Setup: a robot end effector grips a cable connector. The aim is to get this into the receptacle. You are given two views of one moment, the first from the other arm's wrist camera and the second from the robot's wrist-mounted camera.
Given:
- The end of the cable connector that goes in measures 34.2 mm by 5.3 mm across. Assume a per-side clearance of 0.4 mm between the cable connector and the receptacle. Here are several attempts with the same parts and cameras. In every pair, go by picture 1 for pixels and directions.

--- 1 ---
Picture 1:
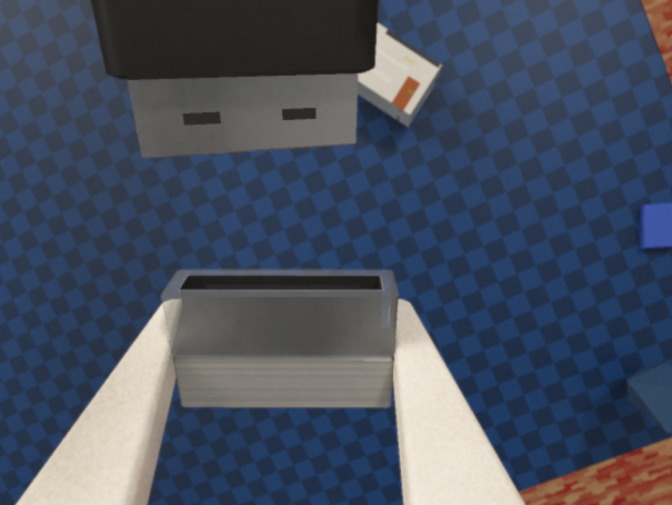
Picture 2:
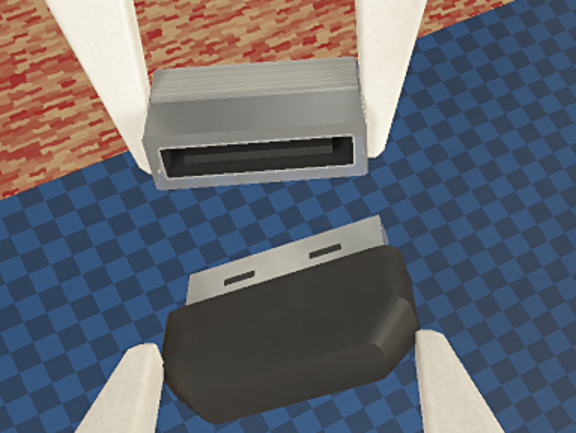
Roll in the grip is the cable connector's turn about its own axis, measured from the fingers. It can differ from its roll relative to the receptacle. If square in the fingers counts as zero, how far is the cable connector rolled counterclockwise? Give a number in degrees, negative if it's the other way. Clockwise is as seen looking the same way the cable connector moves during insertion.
17

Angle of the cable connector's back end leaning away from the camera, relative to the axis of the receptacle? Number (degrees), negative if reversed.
-4

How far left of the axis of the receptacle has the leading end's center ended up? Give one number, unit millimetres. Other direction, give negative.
3.6

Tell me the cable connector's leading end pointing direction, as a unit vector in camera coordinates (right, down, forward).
[-0.01, 0.83, 0.55]

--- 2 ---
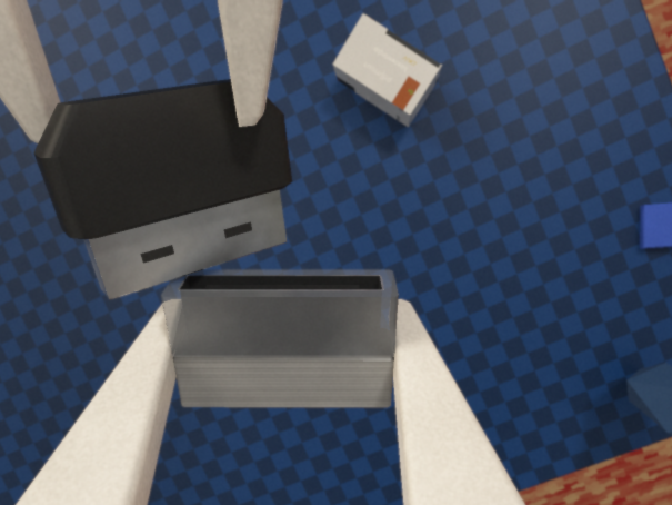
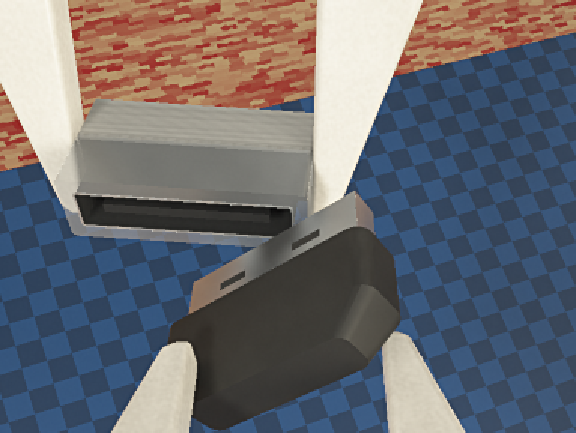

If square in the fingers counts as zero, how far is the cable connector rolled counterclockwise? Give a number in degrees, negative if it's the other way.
32

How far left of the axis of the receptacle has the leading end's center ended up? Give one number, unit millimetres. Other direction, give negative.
14.2

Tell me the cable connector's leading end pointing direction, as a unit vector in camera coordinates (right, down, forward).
[0.09, 0.86, 0.50]

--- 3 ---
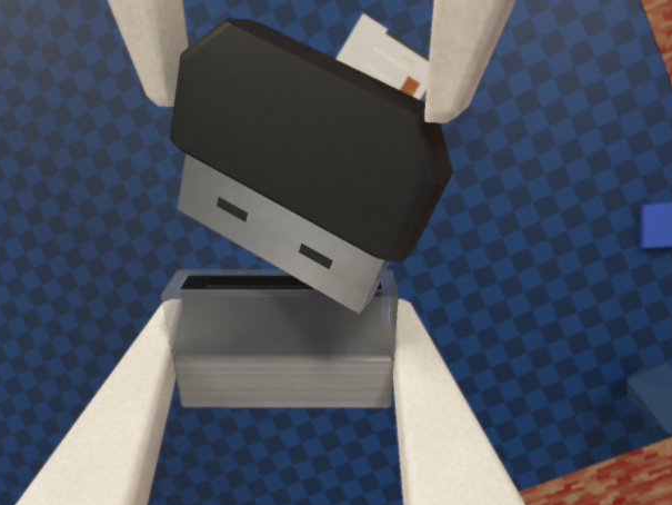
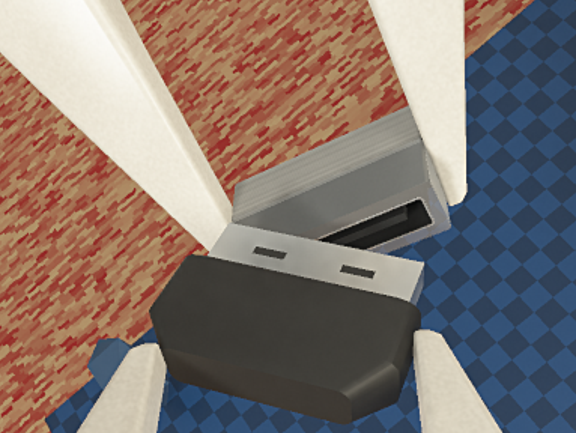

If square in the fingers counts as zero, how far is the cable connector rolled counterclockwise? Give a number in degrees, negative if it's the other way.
0

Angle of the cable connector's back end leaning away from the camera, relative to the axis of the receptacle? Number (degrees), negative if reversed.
-12

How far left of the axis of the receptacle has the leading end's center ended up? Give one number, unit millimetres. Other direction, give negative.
1.2

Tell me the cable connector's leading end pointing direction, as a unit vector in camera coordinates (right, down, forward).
[-0.32, 0.74, 0.60]

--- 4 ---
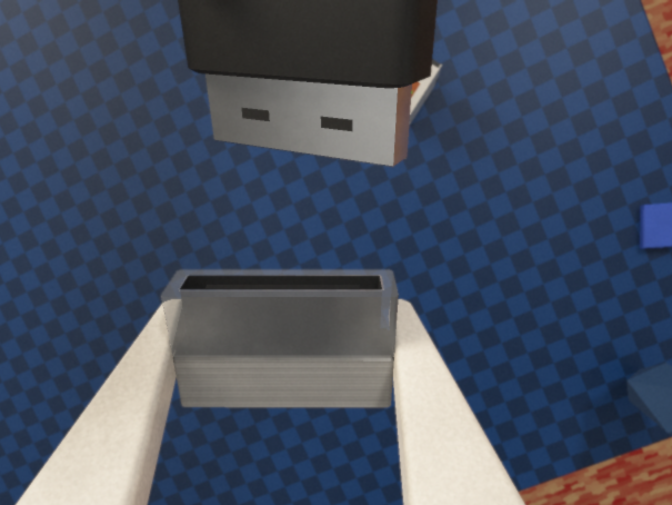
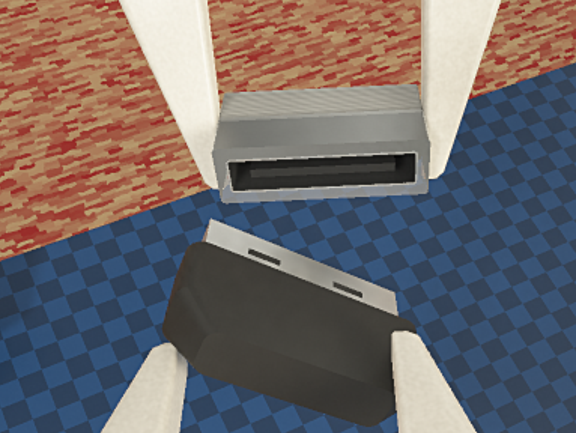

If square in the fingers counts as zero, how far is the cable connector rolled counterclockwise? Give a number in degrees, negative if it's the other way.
-29

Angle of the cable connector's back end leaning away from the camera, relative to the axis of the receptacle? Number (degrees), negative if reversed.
-4

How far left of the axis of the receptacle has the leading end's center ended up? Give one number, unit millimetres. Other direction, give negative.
-4.8

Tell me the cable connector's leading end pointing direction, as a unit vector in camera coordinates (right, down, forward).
[0.01, 0.83, 0.56]

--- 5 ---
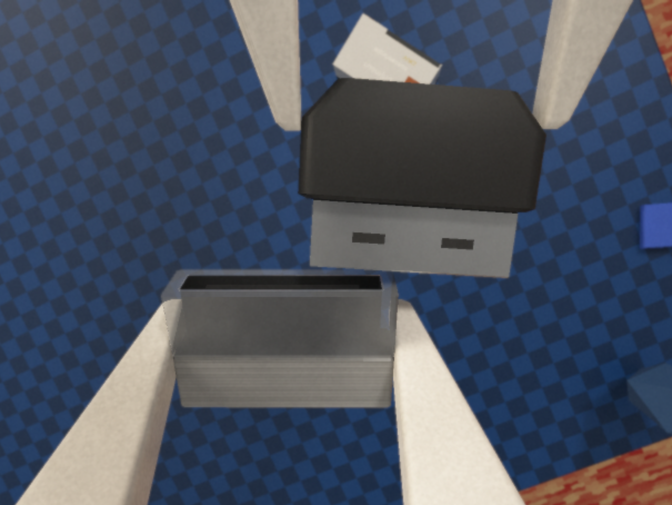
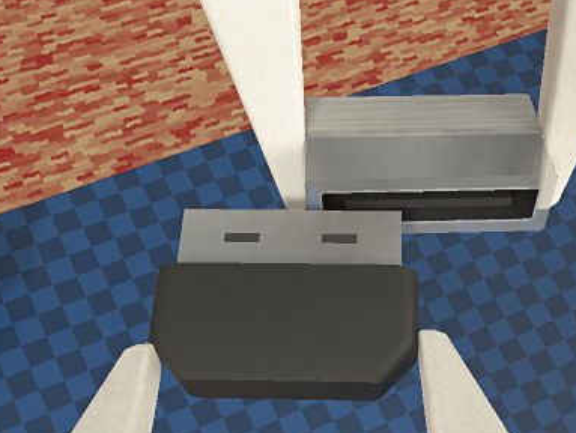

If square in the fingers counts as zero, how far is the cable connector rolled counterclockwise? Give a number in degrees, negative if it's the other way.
1

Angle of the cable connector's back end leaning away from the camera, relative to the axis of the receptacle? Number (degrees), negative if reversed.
17

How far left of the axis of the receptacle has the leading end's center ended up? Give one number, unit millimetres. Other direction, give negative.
-22.0

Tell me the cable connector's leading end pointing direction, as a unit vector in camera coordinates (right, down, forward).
[-0.06, 0.97, 0.23]
